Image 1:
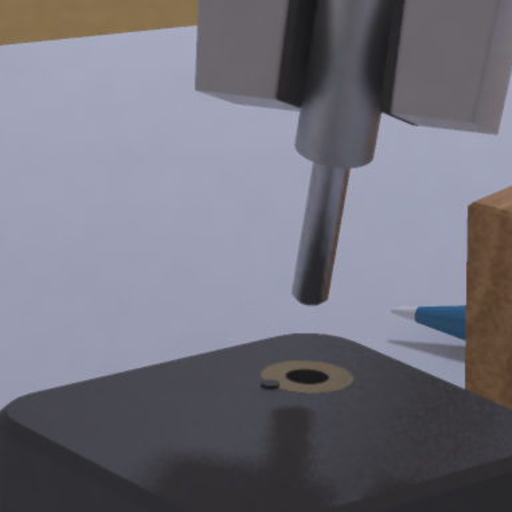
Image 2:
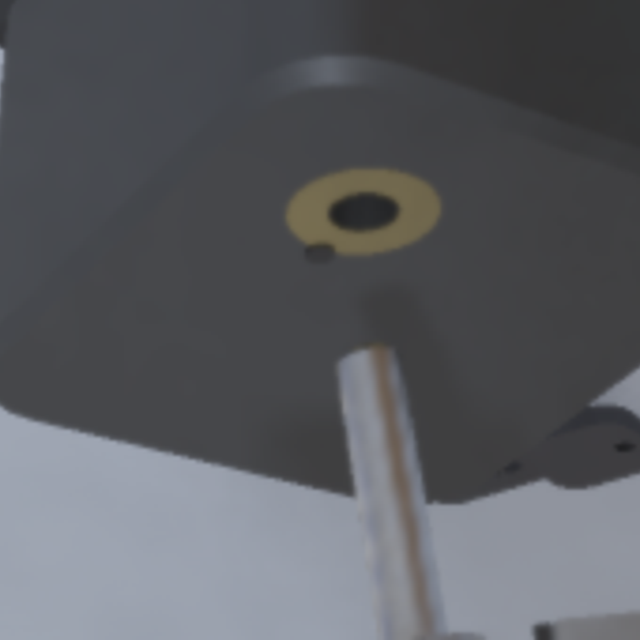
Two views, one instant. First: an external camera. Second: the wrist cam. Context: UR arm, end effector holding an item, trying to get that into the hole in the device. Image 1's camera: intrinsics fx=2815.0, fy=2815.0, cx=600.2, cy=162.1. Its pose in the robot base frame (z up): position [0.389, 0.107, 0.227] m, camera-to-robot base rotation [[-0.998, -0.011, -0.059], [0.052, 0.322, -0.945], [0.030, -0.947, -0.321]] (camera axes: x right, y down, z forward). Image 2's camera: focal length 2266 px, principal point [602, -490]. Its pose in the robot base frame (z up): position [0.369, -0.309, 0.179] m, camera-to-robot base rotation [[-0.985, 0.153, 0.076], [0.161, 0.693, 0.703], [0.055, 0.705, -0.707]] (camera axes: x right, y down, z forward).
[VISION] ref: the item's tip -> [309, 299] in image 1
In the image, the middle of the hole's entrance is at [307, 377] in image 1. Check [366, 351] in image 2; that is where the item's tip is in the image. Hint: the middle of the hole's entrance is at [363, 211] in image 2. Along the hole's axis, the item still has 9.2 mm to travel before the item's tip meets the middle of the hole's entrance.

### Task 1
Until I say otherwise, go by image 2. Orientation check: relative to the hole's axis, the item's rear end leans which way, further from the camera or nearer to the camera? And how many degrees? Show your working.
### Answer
If it were straight, the item would be seen about 61° from end-on
It's seen about 70° from end-on
Its rear end leans 70 - 61 = 9° further from the camera, so its tip points nearer to the camera
Answer: 9 deg further
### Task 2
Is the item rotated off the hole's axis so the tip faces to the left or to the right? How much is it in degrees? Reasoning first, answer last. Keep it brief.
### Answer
Tip at [366, 351]
10 mm back along its center line: [393, 515]
If it were straight, that would be at [371, 509]
The difference has a component of 22.6 px to the right
At about 16.95 px/mm, that's 22.6 / 16.95 = 1.3 mm
Its rear end leans asin(1.3 / 10) = 7° that way, so its tip points to the left
Answer: 7 deg left
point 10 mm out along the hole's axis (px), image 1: [312, 289]
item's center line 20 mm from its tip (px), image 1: [337, 133]
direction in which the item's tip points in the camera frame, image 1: [-0.19, 0.89, 0.42]
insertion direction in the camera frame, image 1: [-0.08, 0.96, 0.27]
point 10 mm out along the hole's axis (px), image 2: [367, 355]
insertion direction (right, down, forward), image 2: [-0.10, -0.66, 0.75]
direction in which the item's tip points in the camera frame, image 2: [-0.23, -0.75, 0.62]
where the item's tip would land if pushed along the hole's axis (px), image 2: [363, 220]
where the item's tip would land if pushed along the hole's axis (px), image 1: [304, 379]
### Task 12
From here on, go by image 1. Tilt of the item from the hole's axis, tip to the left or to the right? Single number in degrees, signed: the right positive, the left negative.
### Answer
-5
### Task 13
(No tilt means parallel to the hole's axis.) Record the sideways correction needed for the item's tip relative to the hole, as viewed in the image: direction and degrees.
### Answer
Right, 5°
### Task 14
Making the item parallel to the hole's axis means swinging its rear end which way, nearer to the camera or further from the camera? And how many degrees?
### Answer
10 deg further
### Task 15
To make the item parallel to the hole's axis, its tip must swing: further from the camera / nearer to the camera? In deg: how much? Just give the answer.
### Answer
10 deg nearer
